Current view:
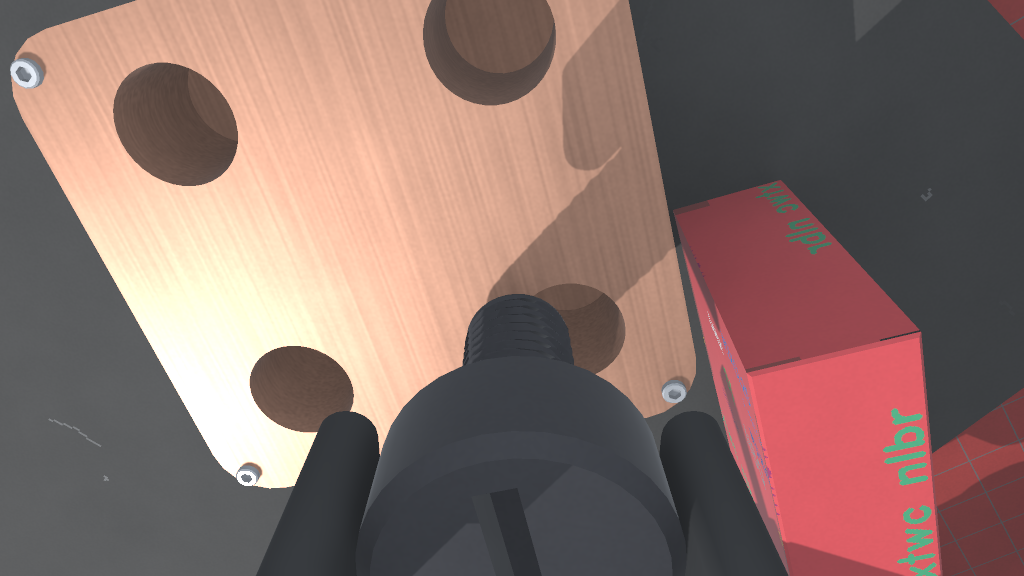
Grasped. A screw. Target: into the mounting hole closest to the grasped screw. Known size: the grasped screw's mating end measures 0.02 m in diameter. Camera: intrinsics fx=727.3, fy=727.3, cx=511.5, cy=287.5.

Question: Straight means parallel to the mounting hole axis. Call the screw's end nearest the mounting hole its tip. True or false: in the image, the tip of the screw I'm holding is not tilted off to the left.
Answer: False
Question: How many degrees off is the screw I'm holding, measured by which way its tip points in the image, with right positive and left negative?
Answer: -2°
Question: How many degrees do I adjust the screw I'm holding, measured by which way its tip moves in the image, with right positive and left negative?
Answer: 2°
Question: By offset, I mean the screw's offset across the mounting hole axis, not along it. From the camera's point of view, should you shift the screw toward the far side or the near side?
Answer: The far side
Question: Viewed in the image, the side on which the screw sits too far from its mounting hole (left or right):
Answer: Left
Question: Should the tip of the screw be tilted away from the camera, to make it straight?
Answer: No
